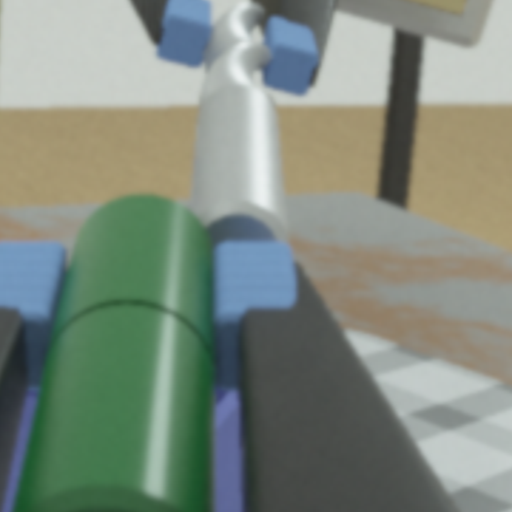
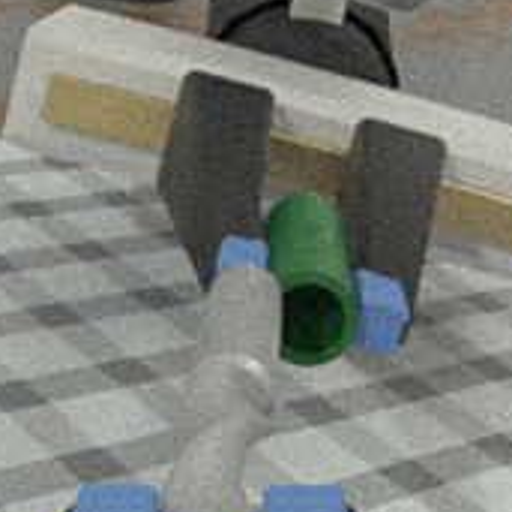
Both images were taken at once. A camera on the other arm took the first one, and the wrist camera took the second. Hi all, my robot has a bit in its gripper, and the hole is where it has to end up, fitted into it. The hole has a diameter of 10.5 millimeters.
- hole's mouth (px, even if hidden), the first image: (143, 259)
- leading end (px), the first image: (237, 251)
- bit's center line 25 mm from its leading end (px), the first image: (237, 168)
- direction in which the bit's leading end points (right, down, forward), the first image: [-0.02, 0.35, -0.94]
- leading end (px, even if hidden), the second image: (245, 297)
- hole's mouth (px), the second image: (308, 319)
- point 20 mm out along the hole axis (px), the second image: (310, 364)
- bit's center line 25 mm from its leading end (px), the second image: (237, 349)
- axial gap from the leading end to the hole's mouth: 0.2 mm
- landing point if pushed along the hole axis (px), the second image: (246, 297)
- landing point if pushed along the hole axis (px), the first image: (237, 252)

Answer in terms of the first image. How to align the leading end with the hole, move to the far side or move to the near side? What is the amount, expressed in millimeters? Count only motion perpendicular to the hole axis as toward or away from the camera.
1.1 mm to the far side

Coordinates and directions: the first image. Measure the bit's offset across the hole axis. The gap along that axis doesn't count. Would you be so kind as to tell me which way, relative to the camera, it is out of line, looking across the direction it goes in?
Toward the camera

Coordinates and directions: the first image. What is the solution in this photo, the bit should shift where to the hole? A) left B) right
A

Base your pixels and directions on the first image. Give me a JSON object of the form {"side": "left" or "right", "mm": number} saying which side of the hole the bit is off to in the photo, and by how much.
{"side": "right", "mm": 9.3}

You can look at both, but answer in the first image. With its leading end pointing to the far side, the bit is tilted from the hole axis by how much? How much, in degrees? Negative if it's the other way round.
+1

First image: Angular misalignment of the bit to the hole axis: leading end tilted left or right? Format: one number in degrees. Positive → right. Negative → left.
-1

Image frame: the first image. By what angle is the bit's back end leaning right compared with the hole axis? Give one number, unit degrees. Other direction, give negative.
+1
